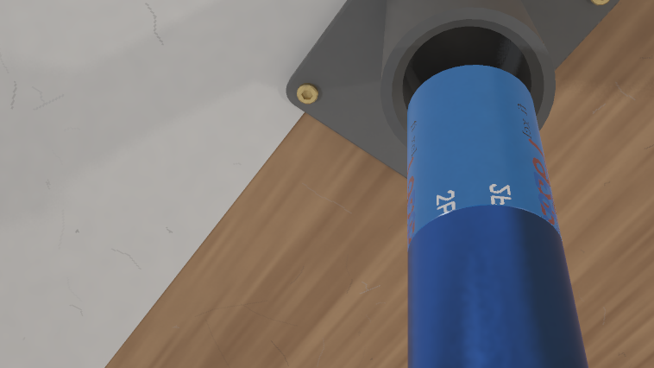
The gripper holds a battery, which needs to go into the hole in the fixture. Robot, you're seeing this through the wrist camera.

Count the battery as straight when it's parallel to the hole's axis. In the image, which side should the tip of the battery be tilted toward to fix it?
Left
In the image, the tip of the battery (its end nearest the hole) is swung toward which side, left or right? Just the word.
right
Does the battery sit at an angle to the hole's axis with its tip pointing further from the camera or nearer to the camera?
nearer
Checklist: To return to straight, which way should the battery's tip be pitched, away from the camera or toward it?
The tip should be pitched 15° away from the camera.
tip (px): [469, 113]
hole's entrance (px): [467, 92]
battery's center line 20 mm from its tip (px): [479, 204]
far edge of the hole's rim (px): [478, 148]
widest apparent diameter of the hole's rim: 131 px
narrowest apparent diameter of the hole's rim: 118 px
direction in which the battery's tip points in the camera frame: [0.02, -0.69, 0.72]
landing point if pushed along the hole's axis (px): [465, 92]
